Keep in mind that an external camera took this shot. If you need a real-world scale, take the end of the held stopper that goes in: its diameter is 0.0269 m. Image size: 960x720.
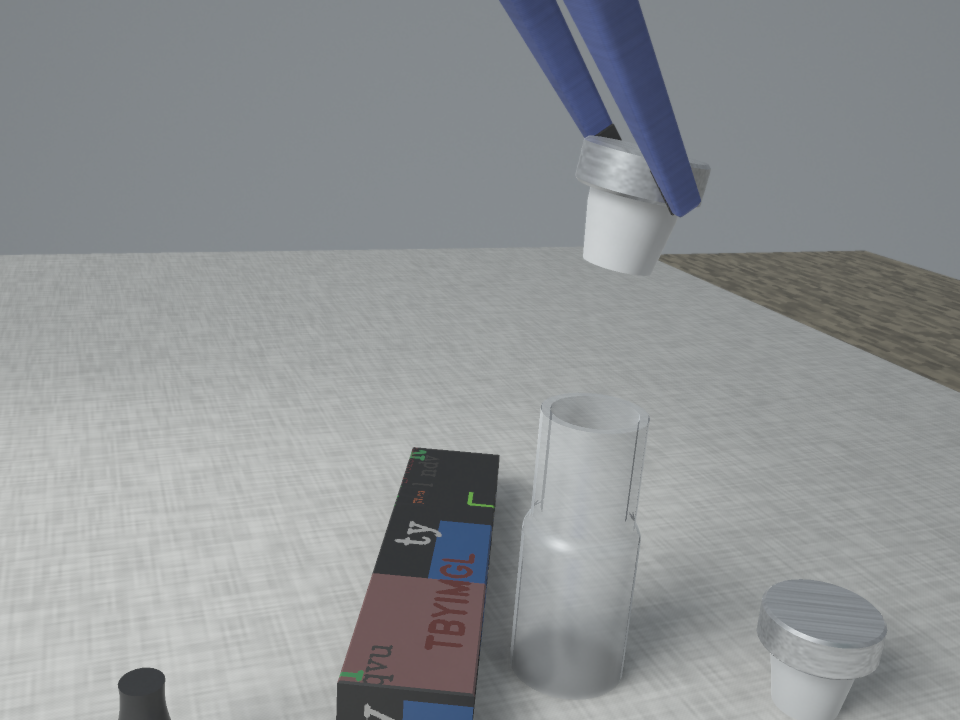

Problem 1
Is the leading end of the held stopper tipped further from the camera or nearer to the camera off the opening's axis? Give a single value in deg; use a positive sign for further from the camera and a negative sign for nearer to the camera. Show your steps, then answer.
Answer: If it were straight, the held stopper would be seen about 78° from end-on
It's seen about 80° from end-on
Its upper end leans 80 - 78 = 2° further from the camera, so its leading end points nearer to the camera
So: -2
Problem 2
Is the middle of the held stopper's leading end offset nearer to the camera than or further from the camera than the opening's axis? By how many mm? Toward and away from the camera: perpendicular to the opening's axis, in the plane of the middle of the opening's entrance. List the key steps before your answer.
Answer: Leading end at (617, 265), opening at (595, 412)
Gap along the axis ≈ 44.4 mm
Pushed straight in, it lands at (600, 402)
Its miss has a component of 10.5 px further from the camera
Scale that way ≈ 1.14 px/mm
Offset = 10.5 / 1.14 = 9.2 mm
So: 9.2 mm further
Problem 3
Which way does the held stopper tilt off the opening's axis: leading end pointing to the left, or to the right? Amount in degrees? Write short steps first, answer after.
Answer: Leading end at (617, 265)
30 mm back along its center line: (643, 166)
If it were straight, that would be at (629, 164)
The difference has a component of 14.9 px to the right
At about 3.46 px/mm, that's 14.9 / 3.46 = 4.3 mm
Its upper end leans asin(4.3 / 30) = 8° that way, so its leading end points to the left
So: 8° left
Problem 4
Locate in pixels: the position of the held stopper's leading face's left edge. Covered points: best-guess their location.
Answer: (583, 256)
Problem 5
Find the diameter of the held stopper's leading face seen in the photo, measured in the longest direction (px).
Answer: 70
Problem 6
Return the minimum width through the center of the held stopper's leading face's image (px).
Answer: 12
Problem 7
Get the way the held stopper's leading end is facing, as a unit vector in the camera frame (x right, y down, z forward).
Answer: [-0.22, 0.93, 0.30]
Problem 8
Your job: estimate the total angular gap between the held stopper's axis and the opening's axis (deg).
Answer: 9
